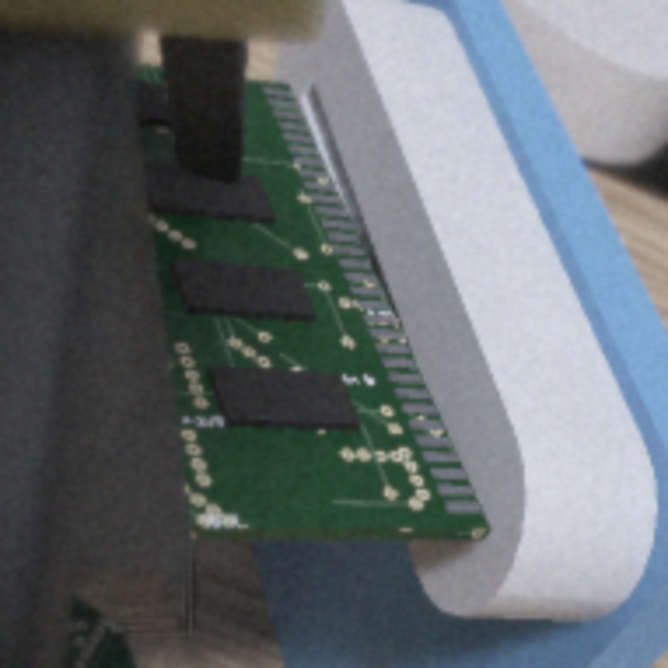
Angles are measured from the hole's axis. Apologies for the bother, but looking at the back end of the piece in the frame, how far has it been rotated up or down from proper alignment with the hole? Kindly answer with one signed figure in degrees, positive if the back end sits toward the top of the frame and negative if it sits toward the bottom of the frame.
-2°

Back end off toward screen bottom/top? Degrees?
Toward screen bottom, 2°

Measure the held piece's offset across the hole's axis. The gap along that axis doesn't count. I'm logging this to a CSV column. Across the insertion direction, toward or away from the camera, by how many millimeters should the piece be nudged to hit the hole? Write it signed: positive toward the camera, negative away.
-5.6

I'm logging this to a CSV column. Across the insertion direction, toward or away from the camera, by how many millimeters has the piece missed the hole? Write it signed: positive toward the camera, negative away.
5.6

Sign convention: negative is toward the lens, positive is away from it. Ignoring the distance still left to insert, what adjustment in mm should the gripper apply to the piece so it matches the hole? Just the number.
5.6

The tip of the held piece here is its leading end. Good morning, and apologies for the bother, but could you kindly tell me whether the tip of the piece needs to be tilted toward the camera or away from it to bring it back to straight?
Toward

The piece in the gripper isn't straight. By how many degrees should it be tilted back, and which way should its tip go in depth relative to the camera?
2°, tip toward the camera

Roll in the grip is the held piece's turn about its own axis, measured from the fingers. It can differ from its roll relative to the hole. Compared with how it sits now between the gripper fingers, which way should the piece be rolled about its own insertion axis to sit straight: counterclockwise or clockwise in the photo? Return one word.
clockwise

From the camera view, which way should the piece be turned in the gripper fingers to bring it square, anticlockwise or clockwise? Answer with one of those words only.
clockwise

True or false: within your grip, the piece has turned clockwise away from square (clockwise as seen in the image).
False
